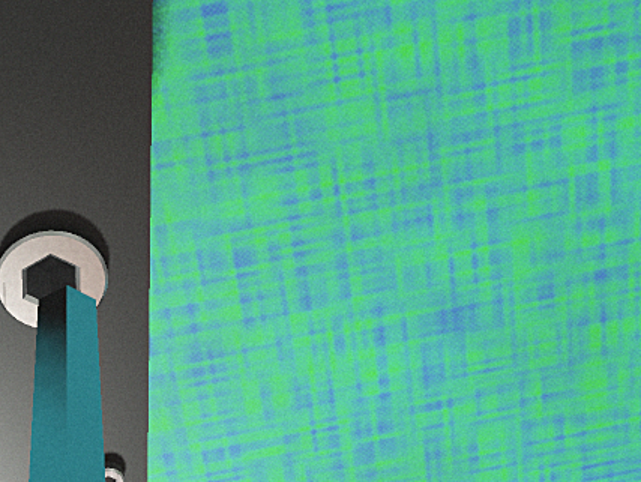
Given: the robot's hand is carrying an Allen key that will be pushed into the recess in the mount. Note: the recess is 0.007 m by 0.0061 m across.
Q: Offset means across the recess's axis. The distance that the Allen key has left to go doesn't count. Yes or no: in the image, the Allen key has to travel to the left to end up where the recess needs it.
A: Yes
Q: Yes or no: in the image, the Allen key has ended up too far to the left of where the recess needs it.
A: No
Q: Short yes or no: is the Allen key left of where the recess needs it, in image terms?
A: No
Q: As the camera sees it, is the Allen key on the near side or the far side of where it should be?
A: the near side
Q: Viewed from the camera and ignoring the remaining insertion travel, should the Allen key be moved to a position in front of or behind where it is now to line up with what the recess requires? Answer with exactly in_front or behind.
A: behind
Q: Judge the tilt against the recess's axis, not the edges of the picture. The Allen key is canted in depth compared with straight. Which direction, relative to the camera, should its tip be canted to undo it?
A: Toward the camera
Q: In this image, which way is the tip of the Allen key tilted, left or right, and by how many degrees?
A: Right, 3 degrees
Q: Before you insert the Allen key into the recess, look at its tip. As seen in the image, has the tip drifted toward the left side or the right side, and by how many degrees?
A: The right side, 3 degrees
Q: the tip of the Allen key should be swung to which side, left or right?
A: left
